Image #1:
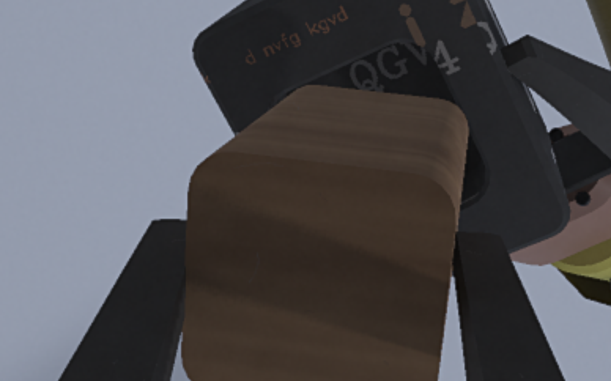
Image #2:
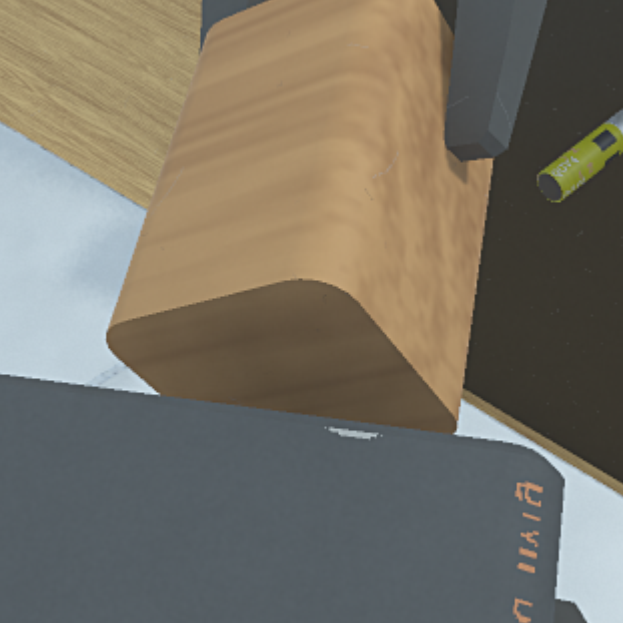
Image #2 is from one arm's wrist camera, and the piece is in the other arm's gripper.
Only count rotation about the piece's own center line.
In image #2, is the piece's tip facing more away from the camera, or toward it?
Toward
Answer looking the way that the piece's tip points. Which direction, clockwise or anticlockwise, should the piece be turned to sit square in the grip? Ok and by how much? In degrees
1.6° anticlockwise
